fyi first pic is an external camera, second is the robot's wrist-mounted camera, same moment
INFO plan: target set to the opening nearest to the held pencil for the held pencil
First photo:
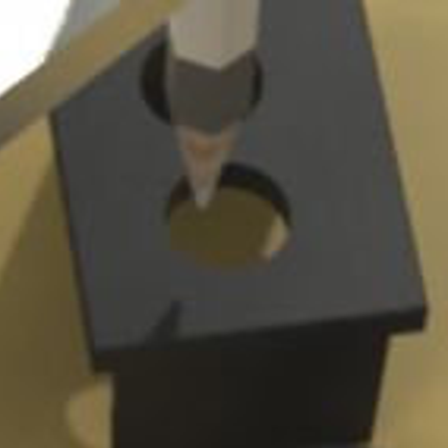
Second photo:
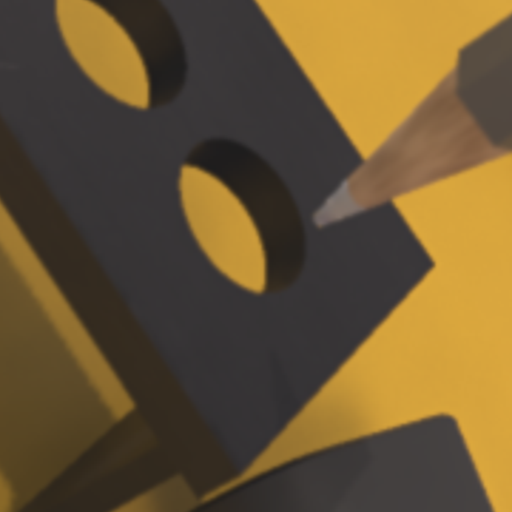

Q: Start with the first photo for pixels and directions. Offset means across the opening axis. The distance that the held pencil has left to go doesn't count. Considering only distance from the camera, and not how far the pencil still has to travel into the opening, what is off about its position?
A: It is too close to the camera

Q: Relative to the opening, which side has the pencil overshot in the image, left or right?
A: Left

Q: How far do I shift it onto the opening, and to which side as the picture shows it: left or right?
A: 3.2 mm to the right

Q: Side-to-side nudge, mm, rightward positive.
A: 3.2 mm
